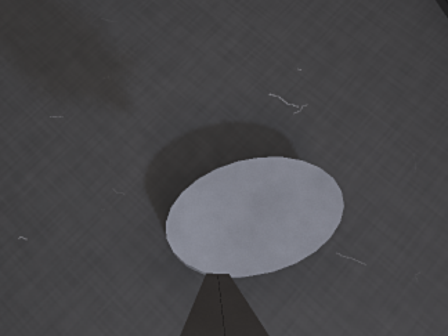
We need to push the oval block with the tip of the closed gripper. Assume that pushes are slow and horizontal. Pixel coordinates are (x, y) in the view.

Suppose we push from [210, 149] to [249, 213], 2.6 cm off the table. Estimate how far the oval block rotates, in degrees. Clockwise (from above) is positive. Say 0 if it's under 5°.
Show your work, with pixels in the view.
In the view, it goes mostly down.
The center of mass is at [250, 219].
The push's line passes through the center of mass.
Pushing down, through the center of mass, slides it with almost no turn.
Answer: 0
